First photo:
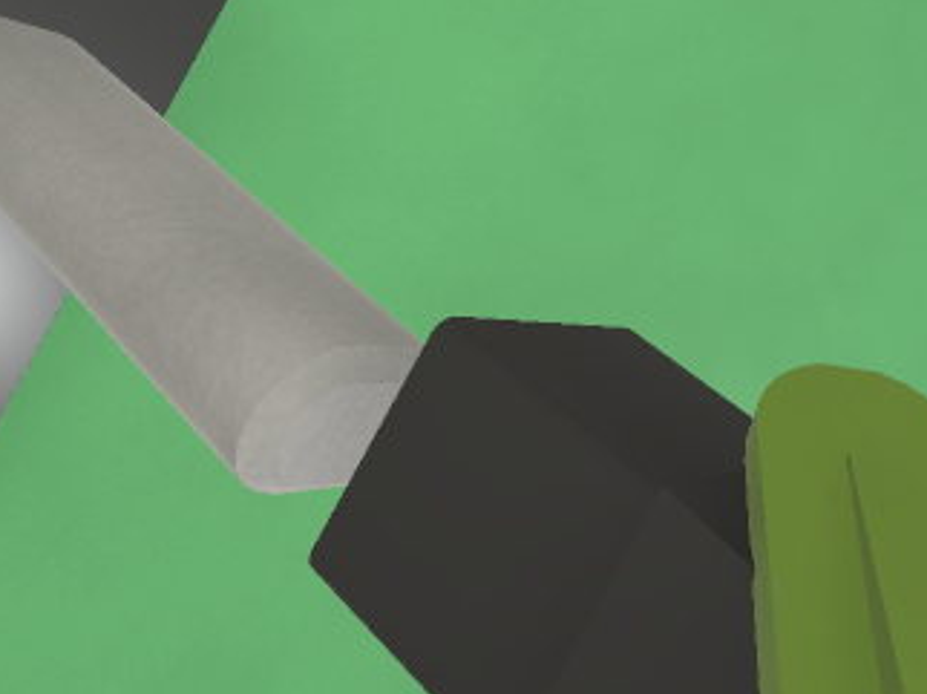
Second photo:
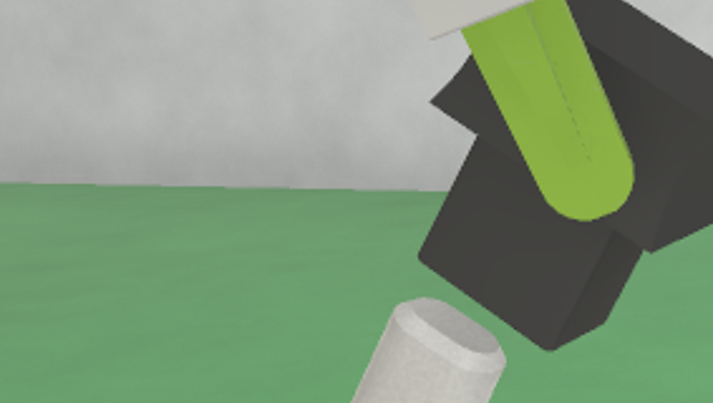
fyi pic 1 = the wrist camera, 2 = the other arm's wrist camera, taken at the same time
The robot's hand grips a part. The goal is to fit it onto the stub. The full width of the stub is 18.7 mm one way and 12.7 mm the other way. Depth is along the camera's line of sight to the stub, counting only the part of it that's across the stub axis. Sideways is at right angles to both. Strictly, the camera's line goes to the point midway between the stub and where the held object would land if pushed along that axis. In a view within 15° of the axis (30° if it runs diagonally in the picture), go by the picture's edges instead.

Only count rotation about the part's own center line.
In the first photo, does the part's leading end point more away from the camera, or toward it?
away
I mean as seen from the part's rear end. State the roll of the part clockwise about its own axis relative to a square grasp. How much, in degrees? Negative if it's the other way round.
+27
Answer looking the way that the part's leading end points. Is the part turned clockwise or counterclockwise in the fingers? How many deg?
27° clockwise
